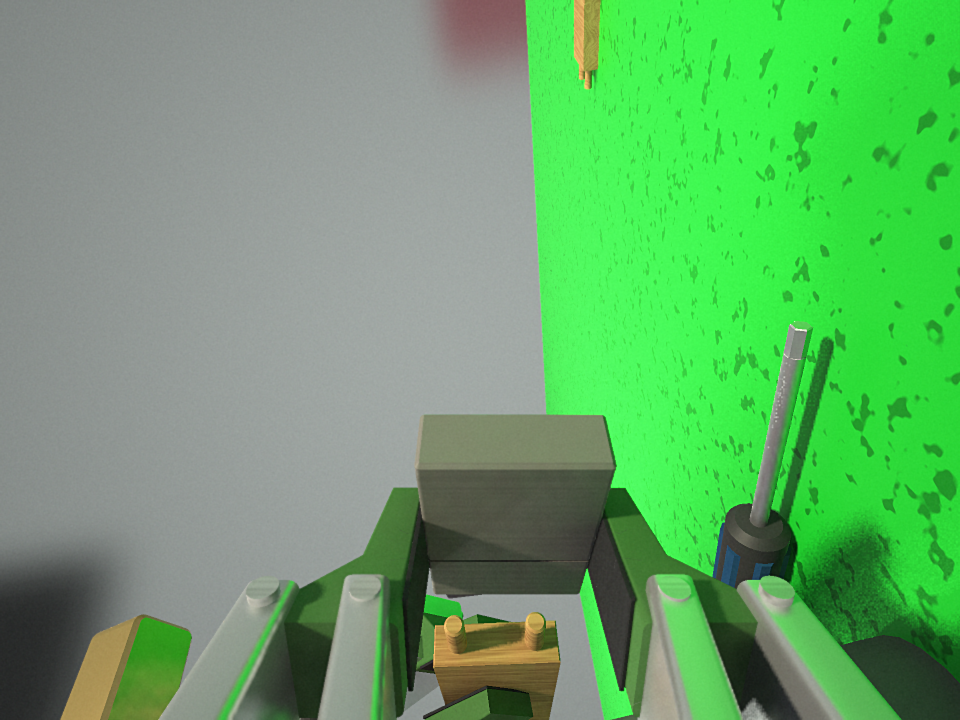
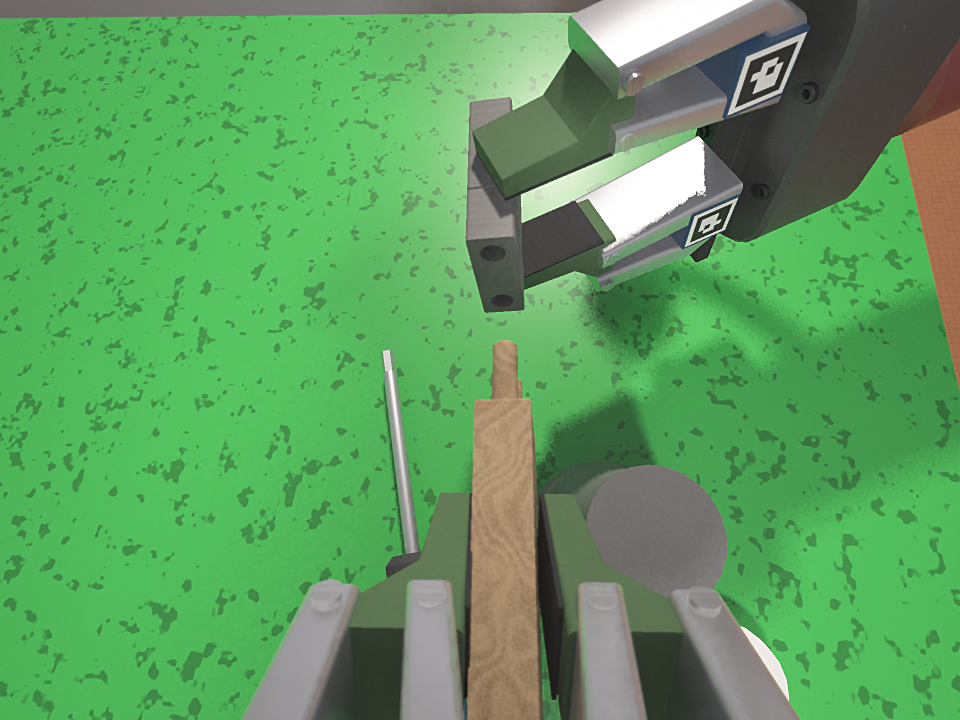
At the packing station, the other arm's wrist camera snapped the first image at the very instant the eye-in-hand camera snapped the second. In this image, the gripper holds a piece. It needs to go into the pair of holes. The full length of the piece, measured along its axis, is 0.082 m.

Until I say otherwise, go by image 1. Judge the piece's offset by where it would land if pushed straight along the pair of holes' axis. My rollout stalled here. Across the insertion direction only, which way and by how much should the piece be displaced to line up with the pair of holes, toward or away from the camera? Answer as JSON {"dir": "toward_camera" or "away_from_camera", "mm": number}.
{"dir": "away_from_camera", "mm": 2.8}

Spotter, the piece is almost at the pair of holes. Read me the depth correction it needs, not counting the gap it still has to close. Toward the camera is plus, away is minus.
-2.8 mm

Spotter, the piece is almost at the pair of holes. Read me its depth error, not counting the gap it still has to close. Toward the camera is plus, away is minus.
+2.8 mm

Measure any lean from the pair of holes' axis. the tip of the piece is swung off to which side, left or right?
left

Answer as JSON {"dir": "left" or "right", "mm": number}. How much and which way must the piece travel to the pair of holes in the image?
{"dir": "right", "mm": 2.0}

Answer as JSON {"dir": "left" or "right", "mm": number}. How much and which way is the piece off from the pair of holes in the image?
{"dir": "left", "mm": 2.0}
